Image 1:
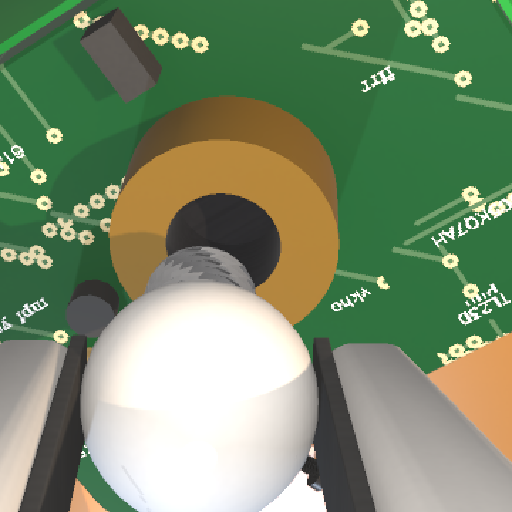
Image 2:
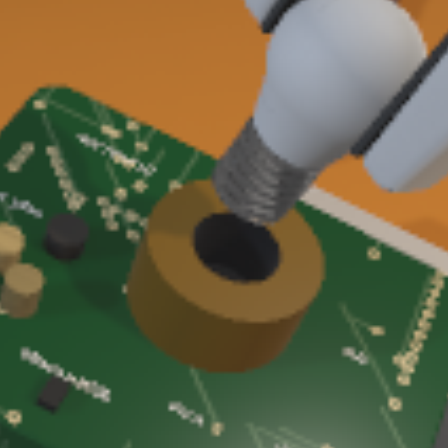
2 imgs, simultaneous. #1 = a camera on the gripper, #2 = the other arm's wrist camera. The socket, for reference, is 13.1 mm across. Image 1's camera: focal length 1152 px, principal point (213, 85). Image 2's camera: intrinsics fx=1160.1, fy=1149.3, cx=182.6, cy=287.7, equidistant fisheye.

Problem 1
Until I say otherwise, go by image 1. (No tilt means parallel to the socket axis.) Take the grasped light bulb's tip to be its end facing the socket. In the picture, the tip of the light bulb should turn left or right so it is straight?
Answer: right
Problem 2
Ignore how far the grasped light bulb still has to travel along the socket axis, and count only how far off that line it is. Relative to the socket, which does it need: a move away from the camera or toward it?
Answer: toward
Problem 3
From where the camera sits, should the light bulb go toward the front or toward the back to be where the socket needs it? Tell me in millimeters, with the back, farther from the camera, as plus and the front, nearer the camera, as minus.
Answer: -1 mm
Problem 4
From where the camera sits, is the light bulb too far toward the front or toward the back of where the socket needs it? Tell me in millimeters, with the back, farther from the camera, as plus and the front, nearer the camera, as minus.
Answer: +1 mm
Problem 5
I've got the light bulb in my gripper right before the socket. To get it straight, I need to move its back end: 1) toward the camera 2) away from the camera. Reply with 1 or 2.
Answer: 2
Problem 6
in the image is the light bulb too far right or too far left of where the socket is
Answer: too far left
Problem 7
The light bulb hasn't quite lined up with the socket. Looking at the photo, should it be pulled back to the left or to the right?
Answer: It should be pulled back to the right.
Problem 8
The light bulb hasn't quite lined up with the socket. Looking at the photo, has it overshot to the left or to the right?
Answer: It has overshot to the left.
